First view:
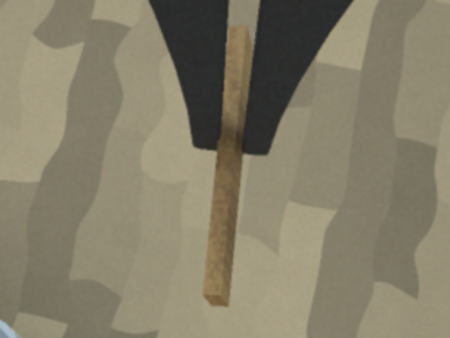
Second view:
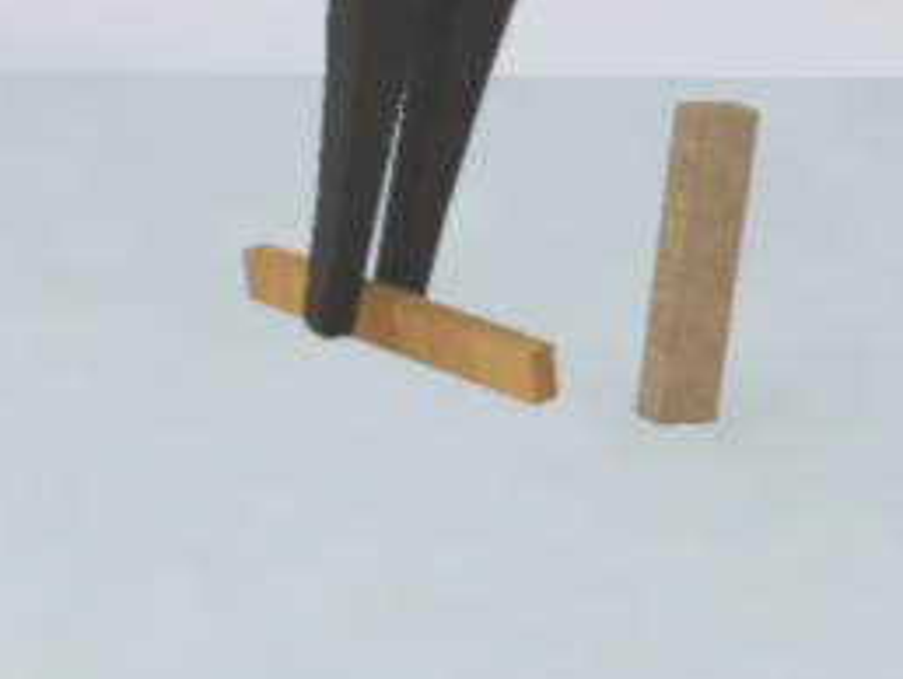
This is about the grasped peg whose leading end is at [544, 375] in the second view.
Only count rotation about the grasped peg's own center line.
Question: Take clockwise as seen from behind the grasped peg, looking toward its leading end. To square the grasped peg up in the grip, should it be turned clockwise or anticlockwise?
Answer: anticlockwise
